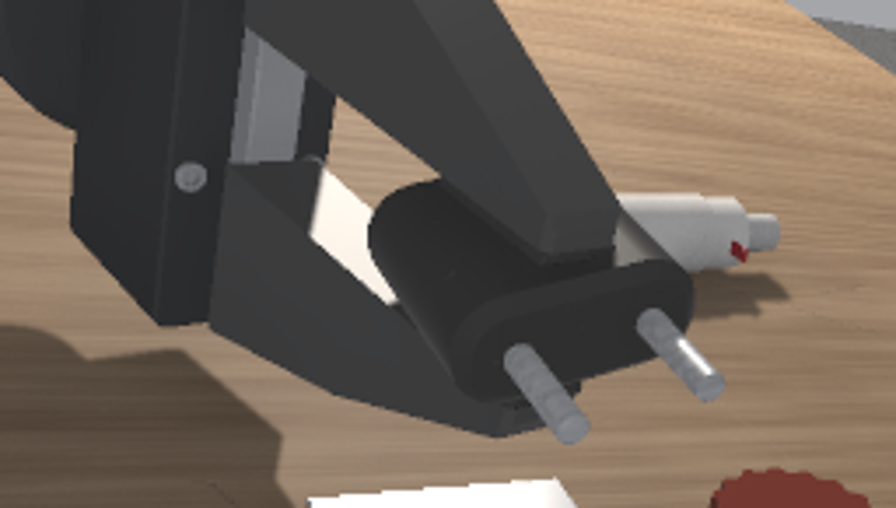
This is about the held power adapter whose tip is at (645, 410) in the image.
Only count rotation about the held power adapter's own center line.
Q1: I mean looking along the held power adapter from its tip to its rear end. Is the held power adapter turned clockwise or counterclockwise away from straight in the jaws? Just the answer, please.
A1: Counterclockwise
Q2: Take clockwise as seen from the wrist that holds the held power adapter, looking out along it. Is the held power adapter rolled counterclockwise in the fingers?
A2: No
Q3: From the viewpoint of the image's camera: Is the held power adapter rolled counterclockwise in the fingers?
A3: Yes
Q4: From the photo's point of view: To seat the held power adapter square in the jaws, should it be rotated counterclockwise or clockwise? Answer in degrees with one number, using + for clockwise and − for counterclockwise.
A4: 15
